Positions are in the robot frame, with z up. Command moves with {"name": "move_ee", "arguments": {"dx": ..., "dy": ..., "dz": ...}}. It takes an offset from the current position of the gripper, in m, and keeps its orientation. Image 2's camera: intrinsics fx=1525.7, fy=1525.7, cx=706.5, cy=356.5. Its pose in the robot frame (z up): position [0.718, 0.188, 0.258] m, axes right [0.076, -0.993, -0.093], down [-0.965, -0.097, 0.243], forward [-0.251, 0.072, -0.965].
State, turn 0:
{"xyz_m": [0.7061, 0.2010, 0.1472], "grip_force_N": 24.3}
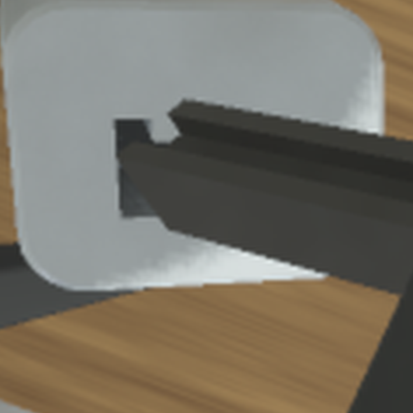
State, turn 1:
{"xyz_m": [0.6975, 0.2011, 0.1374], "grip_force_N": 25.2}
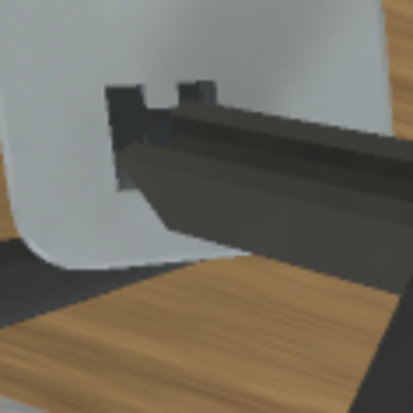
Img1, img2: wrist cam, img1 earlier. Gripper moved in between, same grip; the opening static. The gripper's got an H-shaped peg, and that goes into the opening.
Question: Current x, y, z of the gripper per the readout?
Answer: [0.6975, 0.2011, 0.1374]
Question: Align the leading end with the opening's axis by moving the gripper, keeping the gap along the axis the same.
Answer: {"name": "move_ee", "arguments": {"dx": 0.0023, "dy": 0.0005, "dz": 0.0004}}
